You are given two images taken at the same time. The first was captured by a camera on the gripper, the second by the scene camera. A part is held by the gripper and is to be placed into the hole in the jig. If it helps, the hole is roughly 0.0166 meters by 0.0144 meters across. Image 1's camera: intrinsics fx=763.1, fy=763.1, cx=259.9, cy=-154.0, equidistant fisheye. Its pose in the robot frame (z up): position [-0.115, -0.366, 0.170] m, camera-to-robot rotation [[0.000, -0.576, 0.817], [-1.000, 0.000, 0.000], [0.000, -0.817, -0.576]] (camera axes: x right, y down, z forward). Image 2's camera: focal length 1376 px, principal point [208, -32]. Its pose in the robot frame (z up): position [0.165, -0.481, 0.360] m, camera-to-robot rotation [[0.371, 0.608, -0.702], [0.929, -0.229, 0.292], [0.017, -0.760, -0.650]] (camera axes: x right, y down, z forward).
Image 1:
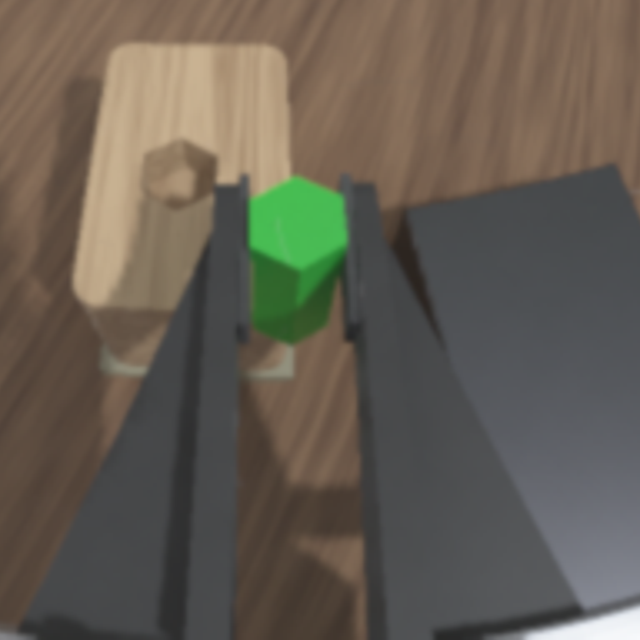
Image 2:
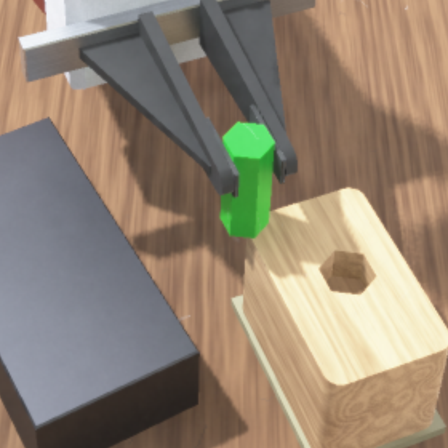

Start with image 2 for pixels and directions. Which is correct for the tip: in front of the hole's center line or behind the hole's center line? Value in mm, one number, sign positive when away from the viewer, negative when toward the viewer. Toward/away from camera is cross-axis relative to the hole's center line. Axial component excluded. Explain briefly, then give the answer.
Image 2: tip at [244, 220], hole at [347, 272]
Image 1: tip at [289, 308], hole at [179, 173]
Let g be the gap along the axis, d the offset away from image 2's camera, and s the offset to the right in image 2
s ≈ -30.8 mm
In image 2 it looks 10.0 mm out along the axis: 0.61 g + 0.79 d + 0.05 s = 10.0
In image 1 it looks -26.6 mm out along the axis: 0.51 g - 0.66 d + 0.56 s = -26.6
Solving: g = 0.3 mm, d = 14.4 mm
Final answer: 14.4

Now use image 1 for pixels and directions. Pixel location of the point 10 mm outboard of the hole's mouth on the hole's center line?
[174, 145]

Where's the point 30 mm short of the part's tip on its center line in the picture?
[296, 235]

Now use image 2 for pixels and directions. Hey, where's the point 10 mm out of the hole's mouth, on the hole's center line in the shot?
[350, 250]

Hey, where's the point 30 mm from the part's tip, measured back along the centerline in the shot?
[248, 151]

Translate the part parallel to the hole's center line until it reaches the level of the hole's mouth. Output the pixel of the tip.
[244, 220]

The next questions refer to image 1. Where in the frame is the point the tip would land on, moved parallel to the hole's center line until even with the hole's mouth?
[289, 309]
